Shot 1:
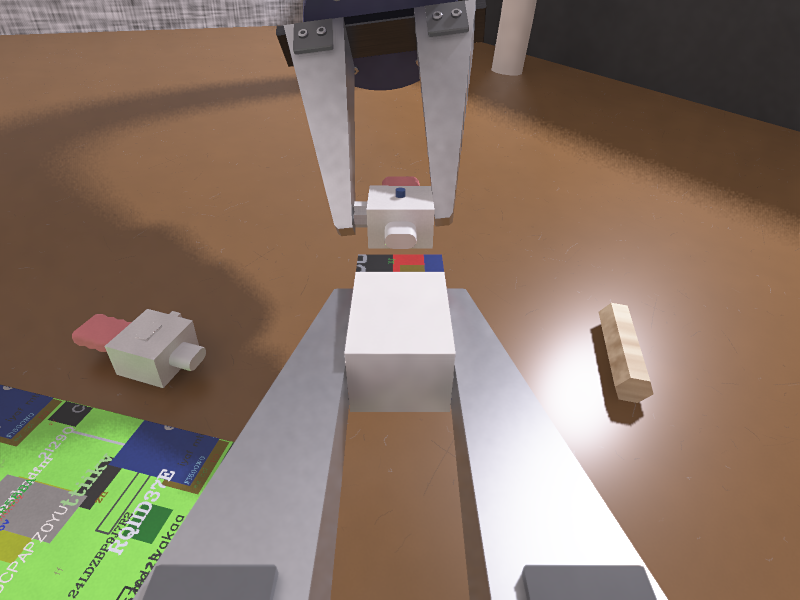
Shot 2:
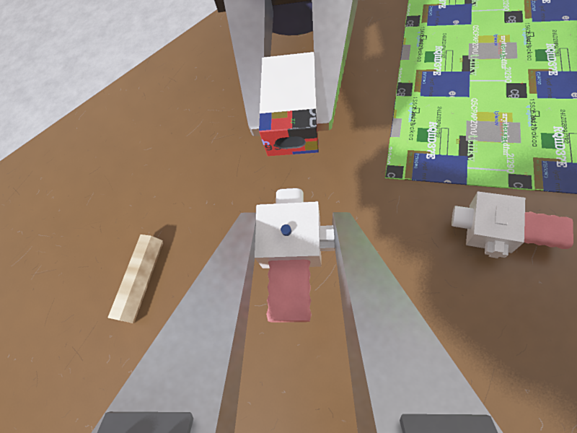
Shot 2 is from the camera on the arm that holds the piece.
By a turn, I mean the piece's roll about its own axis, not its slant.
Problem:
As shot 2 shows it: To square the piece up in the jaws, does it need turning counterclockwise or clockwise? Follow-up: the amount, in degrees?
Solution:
clockwise, 7 deg

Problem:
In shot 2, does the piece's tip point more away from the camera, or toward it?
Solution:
away
